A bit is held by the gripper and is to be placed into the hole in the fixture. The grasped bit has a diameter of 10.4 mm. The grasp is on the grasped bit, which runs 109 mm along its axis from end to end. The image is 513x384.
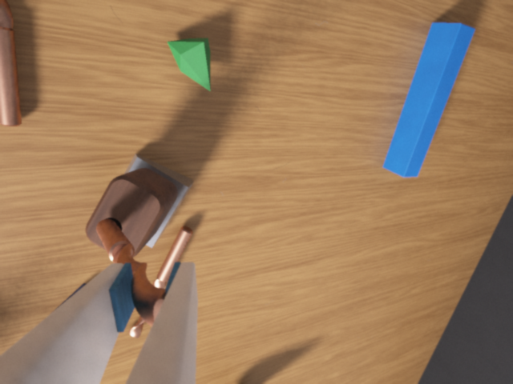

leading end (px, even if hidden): [106, 227]
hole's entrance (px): [111, 227]
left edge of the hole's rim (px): [100, 227]
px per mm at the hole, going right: 1.8
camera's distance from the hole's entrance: 20.3 cm
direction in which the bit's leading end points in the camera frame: [-0.54, -0.14, 0.83]
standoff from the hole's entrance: 3 mm
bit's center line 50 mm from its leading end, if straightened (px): [54, 264]
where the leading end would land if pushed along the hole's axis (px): [108, 225]

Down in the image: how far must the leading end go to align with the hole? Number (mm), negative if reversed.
1

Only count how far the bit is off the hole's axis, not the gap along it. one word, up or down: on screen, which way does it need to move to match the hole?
down

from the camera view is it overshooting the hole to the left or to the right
to the left

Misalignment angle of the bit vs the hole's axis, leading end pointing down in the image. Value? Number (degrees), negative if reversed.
2

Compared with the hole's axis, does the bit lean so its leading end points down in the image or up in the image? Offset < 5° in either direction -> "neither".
neither

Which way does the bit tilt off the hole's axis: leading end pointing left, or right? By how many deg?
left, 30°

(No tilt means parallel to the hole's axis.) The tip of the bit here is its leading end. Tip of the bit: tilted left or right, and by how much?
Left by 30°
